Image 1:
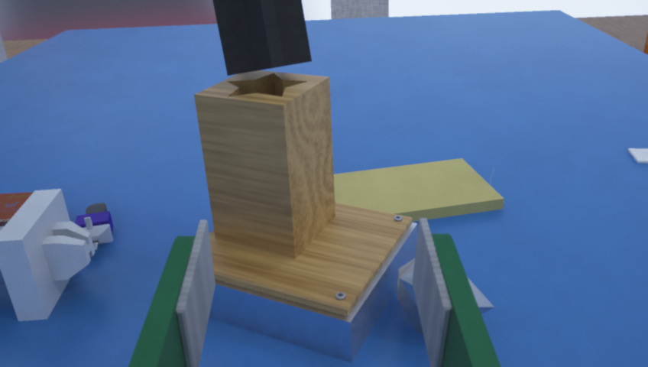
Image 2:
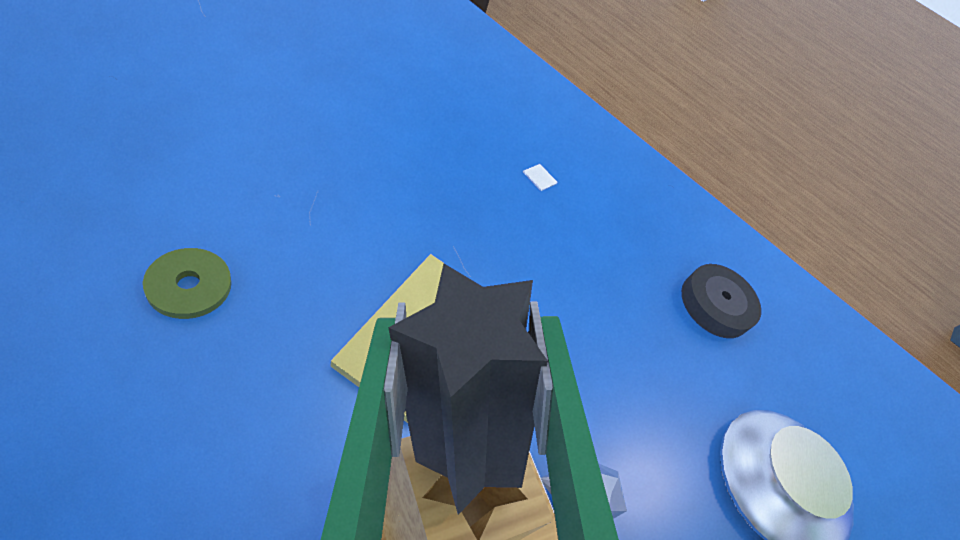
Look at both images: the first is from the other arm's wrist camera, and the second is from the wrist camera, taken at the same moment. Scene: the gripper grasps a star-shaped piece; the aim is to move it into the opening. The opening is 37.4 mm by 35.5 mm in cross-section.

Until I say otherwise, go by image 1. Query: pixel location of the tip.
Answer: (269, 68)
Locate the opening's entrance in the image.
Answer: (263, 85)
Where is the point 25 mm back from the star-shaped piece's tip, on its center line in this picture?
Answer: (258, 10)
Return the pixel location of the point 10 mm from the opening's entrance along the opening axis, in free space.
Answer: (261, 62)
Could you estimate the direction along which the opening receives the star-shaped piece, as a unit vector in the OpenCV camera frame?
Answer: [0.04, 0.90, 0.44]
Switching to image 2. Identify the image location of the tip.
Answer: (472, 457)
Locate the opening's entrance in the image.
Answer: (475, 480)
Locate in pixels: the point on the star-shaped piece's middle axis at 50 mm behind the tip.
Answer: (472, 388)
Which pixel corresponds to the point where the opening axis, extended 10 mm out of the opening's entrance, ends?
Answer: (483, 471)
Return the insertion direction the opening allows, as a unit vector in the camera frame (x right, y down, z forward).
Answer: [-0.27, 0.56, 0.78]
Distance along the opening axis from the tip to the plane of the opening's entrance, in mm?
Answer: 5.7 mm
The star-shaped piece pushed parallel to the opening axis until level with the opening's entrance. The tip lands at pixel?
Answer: (468, 462)
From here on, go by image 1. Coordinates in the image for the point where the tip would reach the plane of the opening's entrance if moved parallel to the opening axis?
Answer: (270, 81)
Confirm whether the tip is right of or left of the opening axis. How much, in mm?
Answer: Right, 3.0 mm
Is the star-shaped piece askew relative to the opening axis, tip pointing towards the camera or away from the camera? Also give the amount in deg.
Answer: Towards, 14°
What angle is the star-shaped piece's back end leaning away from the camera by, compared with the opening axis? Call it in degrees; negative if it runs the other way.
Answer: 14
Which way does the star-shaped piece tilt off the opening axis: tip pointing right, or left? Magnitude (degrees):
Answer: Right, 5°
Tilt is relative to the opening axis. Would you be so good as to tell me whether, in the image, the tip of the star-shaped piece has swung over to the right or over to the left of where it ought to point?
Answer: It has swung 5° over to the right.
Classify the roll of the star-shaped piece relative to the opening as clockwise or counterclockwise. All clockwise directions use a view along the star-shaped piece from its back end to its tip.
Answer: Clockwise
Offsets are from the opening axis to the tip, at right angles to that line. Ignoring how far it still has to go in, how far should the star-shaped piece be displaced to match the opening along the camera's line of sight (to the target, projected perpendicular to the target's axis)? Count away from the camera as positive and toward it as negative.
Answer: -5.6 mm
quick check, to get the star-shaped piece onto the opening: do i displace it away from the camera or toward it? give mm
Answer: toward the camera, 5.6 mm
